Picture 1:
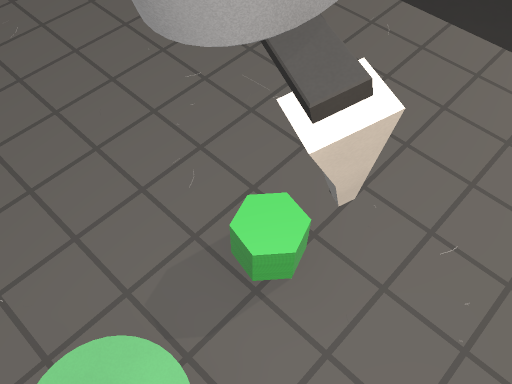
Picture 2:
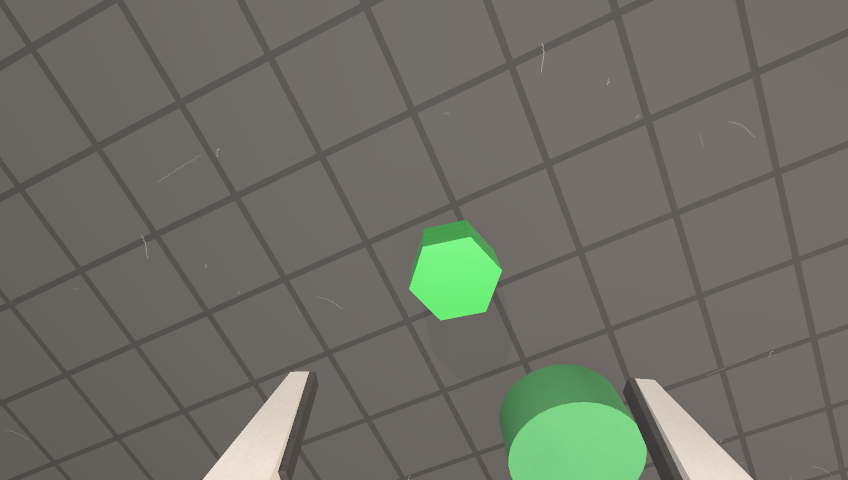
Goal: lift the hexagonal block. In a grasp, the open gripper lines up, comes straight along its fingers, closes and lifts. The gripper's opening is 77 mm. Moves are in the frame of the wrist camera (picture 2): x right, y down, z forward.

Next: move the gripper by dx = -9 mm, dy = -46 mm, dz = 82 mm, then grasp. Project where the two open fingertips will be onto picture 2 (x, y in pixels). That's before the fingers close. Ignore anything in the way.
[341, 214] and [516, 216]

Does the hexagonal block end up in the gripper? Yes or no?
No
